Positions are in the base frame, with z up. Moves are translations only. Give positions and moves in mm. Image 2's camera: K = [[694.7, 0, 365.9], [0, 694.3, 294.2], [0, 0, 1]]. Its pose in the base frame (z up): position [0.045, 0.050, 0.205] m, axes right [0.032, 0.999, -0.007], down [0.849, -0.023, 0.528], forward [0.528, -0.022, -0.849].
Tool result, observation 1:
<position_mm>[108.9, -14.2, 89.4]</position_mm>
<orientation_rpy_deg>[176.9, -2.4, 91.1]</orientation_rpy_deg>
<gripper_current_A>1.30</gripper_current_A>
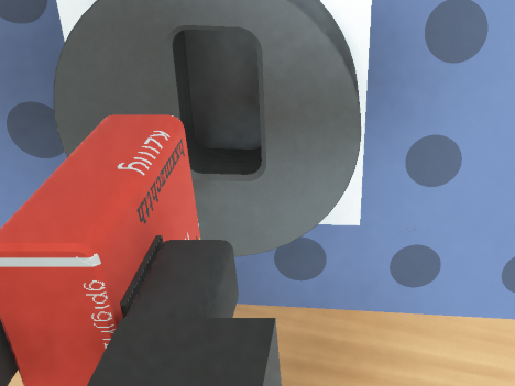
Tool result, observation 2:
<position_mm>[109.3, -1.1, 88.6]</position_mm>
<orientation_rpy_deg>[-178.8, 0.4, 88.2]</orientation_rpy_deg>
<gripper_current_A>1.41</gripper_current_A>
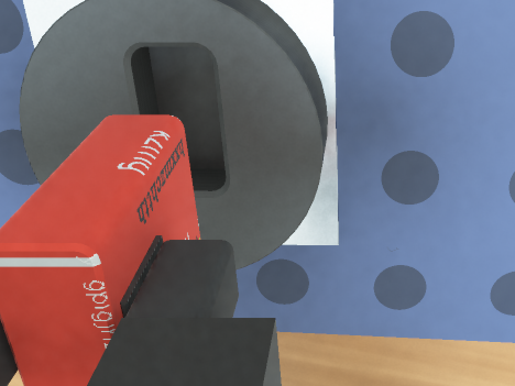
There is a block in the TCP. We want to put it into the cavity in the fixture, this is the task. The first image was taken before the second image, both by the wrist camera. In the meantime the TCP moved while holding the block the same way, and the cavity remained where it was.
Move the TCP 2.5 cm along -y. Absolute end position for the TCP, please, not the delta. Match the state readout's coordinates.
[109.3, -26.1, 88.6]
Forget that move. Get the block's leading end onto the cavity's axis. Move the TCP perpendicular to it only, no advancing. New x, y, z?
[103.3, -1.3, 88.6]
